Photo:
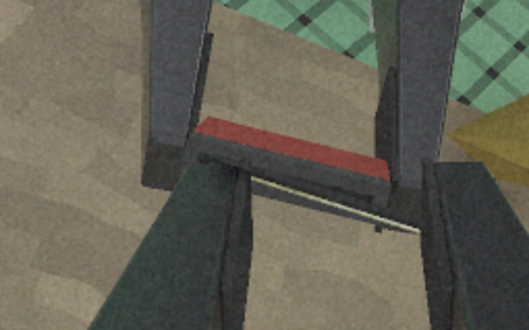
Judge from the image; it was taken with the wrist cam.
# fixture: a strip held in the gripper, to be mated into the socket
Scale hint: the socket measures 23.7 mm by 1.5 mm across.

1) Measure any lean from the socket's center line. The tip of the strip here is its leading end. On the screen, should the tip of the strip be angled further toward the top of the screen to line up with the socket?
Yes
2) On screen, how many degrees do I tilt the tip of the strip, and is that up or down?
13°, up
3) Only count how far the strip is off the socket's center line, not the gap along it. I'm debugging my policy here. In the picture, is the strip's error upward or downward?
Downward
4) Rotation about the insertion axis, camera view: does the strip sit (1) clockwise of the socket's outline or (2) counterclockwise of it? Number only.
1
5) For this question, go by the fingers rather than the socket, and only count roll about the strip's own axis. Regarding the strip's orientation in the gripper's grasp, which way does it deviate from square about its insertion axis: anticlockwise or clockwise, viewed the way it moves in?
Clockwise
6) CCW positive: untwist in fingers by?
+18°
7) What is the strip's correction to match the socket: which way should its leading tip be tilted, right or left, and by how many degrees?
Left, 2 degrees
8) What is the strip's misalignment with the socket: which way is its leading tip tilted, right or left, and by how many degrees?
Right, 2 degrees
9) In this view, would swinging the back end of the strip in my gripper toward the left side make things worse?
Yes
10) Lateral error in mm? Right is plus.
6.5 mm
